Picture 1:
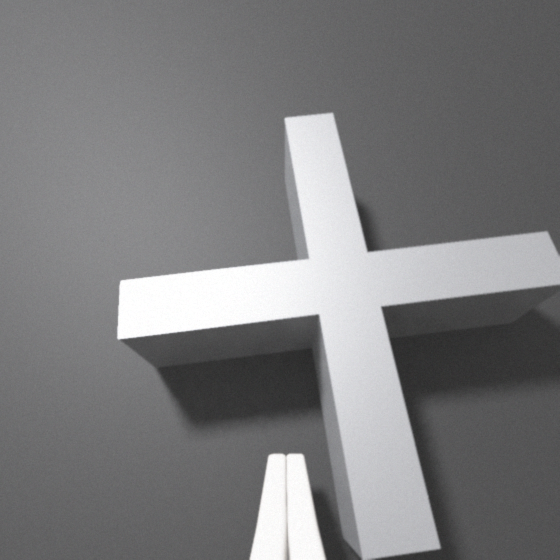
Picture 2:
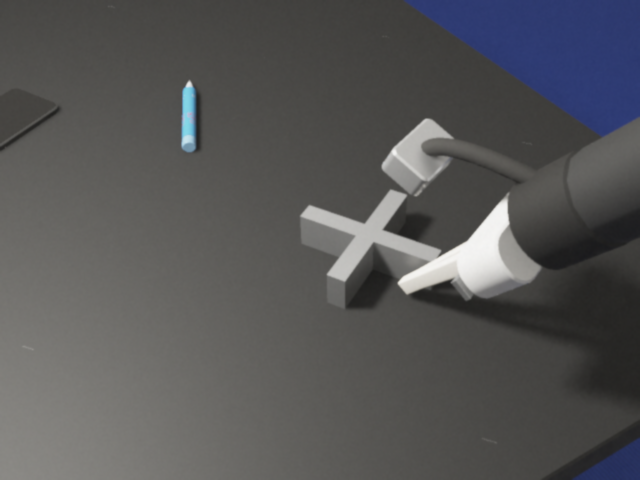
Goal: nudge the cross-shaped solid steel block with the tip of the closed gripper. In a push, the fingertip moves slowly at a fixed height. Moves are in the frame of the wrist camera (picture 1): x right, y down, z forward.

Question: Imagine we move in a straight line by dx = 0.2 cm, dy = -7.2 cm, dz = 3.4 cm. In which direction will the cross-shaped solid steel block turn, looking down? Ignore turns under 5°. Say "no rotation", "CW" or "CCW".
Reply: CW

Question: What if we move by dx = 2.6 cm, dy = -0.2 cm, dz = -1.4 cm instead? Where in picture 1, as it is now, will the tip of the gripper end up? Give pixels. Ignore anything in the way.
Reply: (386, 489)
